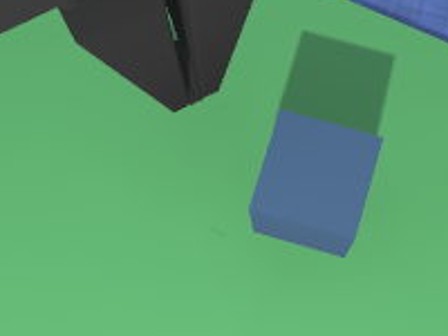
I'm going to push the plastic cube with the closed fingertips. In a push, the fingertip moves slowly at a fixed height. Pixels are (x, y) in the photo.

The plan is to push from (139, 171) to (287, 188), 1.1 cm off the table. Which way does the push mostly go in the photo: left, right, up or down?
right

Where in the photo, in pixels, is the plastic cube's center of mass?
(314, 187)

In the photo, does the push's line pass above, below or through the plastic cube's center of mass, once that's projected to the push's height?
Through it

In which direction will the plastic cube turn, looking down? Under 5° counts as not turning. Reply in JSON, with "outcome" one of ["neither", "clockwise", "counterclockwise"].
{"outcome": "neither"}
